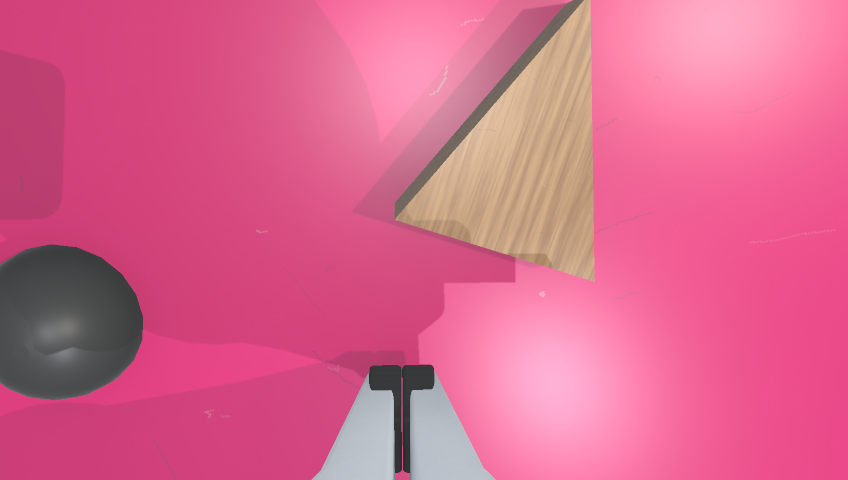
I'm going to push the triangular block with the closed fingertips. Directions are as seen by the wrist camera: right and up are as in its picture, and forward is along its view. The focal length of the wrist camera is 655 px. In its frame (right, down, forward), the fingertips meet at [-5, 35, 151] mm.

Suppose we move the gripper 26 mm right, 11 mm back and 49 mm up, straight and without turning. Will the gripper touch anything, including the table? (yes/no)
yes

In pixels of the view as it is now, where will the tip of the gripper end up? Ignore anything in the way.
[521, 173]

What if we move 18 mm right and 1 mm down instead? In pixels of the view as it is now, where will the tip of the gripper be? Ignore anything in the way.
[481, 394]

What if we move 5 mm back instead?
[401, 394]
